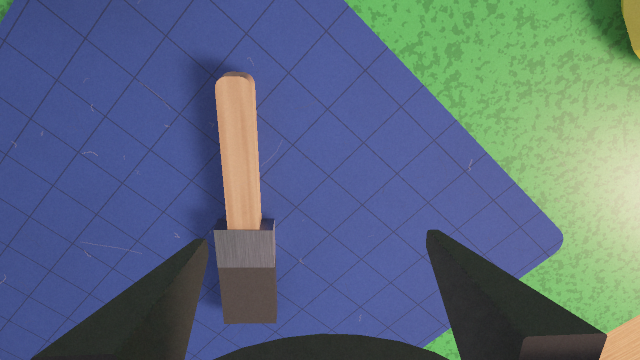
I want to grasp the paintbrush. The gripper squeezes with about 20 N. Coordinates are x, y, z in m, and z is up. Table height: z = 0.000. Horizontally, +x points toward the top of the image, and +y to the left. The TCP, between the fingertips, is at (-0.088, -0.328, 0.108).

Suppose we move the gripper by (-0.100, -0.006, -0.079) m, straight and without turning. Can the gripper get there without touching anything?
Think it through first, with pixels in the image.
Path of the gripper's tip: (317, 241) to (324, 309)
Height above the table: 0.108 m to 0.029 m
Nothing is in the way.
Answer: Yes

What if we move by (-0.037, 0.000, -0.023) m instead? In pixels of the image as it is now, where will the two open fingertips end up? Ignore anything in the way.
(231, 291) and (400, 284)

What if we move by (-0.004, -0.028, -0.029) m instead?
(302, 209) and (479, 203)
